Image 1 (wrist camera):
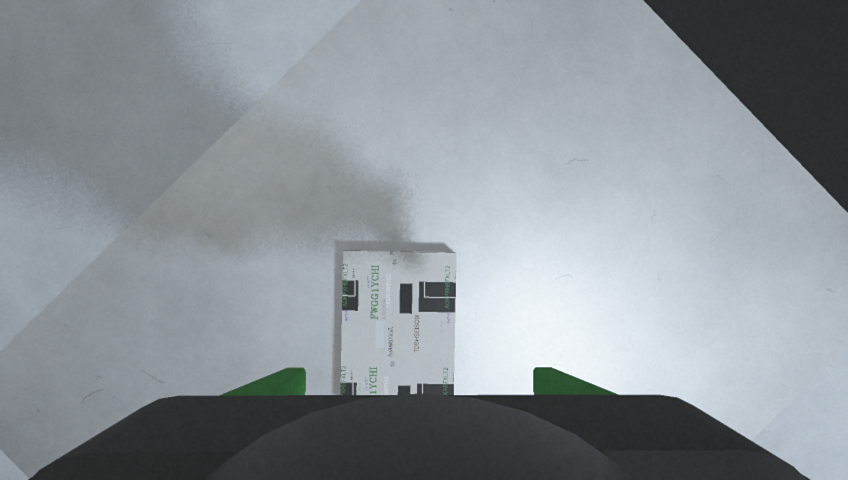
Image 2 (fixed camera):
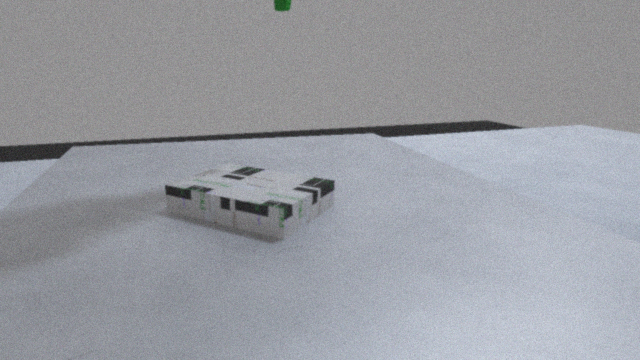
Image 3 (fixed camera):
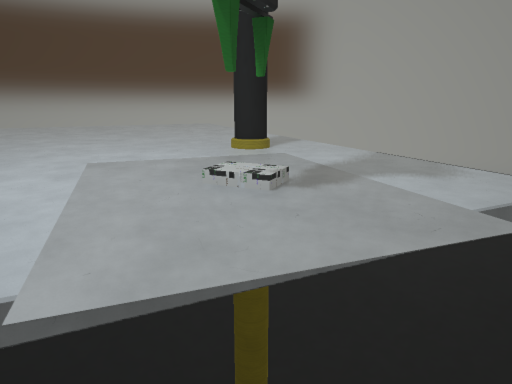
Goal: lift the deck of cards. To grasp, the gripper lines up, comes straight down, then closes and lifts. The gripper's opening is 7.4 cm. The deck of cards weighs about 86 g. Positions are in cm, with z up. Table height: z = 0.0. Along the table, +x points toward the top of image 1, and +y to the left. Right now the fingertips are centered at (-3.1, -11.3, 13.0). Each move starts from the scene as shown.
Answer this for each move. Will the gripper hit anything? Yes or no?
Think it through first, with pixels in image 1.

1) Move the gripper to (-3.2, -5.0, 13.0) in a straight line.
Path of the gripper's tip: (419, 381) to (223, 386)
Height above the table: 13.0 cm to 13.0 cm
Nothing is in the way.
Answer: No

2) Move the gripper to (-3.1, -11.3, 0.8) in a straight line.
Path of the gripper's tip: (419, 381) to (419, 316)
Height above the table: 13.0 cm to 0.8 cm
After 11.3 cm, a finger hits the deck of cards at (354, 312).
Answer: Yes

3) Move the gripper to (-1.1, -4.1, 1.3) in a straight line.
Path of the gripper's tip: (419, 381) to (295, 284)
Height above the table: 13.0 cm to 1.3 cm
After 13.3 cm, a finger hits the deck of cards at (364, 293).
Answer: Yes
